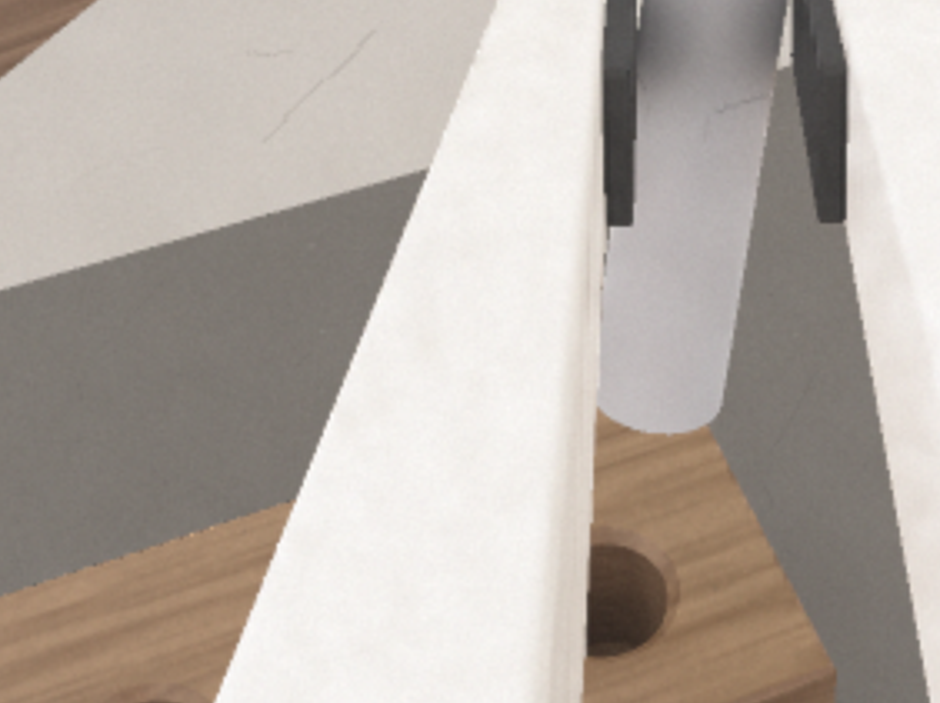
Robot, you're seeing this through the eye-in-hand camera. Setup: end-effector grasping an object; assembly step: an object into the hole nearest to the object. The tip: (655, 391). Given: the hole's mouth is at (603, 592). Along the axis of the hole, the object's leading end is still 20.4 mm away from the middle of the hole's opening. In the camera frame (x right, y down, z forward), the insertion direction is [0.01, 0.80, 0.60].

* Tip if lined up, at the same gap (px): (594, 420)
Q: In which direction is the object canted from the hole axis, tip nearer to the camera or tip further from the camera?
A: Nearer
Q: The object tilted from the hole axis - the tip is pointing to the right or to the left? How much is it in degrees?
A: Left, 8.6°
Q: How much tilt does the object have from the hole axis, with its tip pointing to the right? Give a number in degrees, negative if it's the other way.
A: -8.6
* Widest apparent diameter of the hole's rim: 129 px
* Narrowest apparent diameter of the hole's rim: 112 px
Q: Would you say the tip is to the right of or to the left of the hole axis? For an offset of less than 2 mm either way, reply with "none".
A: Right
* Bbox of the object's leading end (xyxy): [589, 351, 721, 433]
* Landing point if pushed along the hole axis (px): (660, 563)
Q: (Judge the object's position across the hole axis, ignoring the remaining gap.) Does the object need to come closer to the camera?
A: Yes.
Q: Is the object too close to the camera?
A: No.
